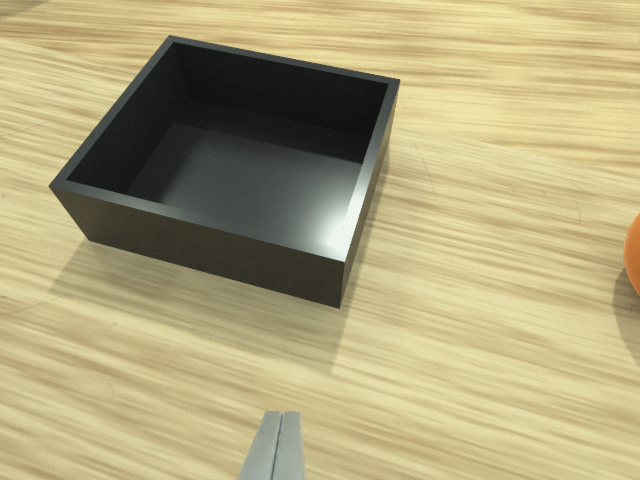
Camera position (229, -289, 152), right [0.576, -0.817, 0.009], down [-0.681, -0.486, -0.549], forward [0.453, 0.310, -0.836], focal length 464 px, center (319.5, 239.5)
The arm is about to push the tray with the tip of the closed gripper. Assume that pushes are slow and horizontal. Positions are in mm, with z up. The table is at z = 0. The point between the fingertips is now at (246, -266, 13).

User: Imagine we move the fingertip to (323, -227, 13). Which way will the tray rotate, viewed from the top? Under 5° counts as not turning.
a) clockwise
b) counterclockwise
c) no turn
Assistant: b

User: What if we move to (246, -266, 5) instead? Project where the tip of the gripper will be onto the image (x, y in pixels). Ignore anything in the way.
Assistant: (284, 434)

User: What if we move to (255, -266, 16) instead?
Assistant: (302, 397)
